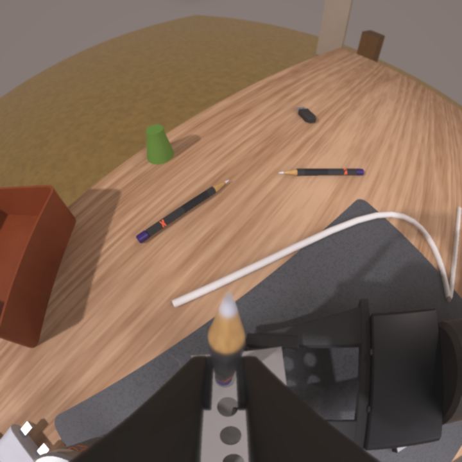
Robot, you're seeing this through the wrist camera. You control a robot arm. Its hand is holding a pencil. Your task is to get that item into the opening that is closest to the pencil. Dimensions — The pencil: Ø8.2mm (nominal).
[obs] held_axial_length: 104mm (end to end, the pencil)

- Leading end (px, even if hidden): (223, 378)
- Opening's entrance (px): (225, 377)
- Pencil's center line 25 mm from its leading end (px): (224, 372)
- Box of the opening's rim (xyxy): [214, 367, 235, 387]
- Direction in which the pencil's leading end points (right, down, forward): [-0.01, 0.64, 0.77]
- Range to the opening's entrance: 14.0 cm
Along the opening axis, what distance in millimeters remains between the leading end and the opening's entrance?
Unclear from nearly end-on: roughly 0 to 11 mm. A side view would help.
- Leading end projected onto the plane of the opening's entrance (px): (223, 378)
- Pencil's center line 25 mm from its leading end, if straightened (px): (223, 378)
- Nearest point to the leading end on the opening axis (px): (225, 377)
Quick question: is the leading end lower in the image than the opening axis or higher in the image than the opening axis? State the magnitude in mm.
0.4 mm lower
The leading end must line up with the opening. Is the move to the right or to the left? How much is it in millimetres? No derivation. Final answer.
0.7 mm right
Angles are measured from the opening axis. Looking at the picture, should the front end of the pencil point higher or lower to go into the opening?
higher
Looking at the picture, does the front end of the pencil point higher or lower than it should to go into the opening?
lower
